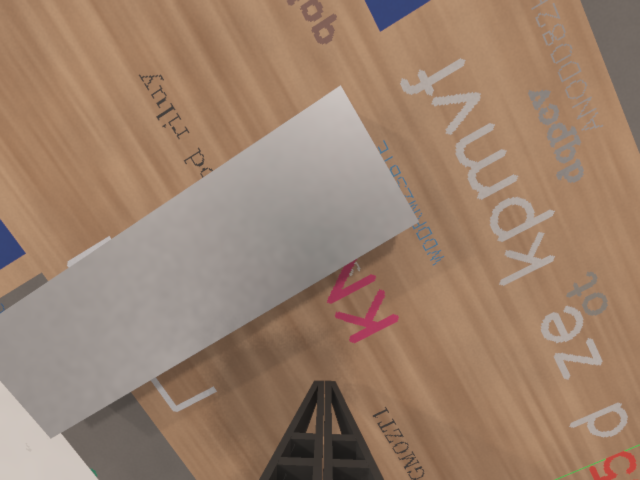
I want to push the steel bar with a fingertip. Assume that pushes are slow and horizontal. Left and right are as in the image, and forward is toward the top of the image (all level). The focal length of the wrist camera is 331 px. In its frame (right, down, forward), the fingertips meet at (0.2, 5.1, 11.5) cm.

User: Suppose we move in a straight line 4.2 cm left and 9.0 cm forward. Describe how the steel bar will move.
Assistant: It slides, and turns counterclockwise by about 50° (seen from above).
